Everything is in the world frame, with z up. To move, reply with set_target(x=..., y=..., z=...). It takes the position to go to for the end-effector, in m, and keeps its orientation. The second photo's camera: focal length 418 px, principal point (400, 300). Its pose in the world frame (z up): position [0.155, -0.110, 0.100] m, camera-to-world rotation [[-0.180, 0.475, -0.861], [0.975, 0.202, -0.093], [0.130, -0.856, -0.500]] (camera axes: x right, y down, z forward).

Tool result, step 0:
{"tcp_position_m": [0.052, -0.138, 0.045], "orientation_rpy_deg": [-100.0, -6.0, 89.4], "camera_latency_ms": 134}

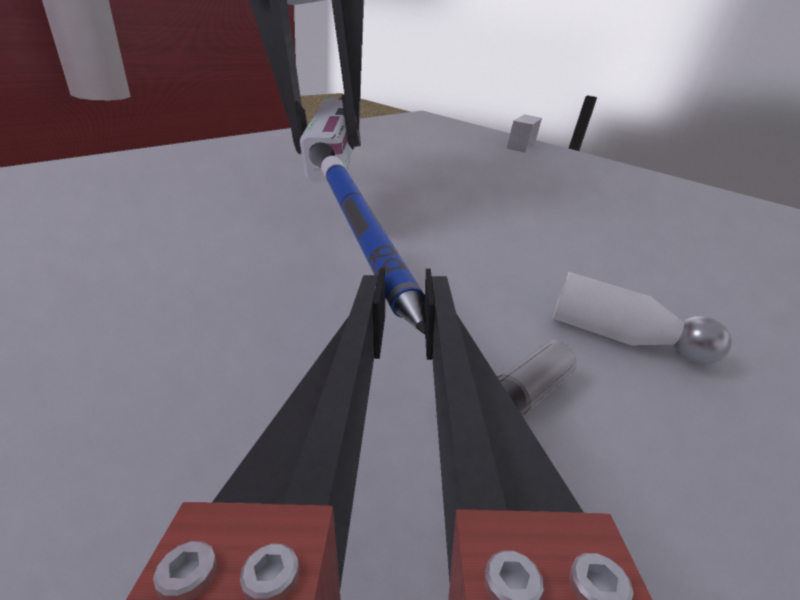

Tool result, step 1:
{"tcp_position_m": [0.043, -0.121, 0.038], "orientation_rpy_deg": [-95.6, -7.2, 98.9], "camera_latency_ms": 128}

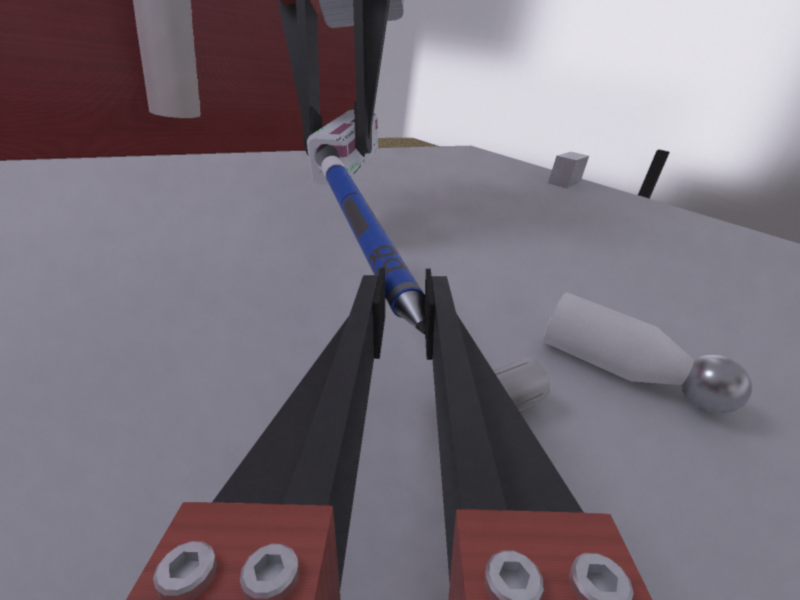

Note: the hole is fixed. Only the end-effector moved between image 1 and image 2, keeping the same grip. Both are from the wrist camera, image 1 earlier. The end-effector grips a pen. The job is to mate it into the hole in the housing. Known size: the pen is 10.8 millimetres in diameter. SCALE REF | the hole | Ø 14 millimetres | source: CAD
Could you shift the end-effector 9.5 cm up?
set_target(x=0.043, y=-0.121, z=0.133)
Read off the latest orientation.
[-95.6, -7.2, 98.9]
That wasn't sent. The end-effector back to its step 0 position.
set_target(x=0.052, y=-0.138, z=0.045)
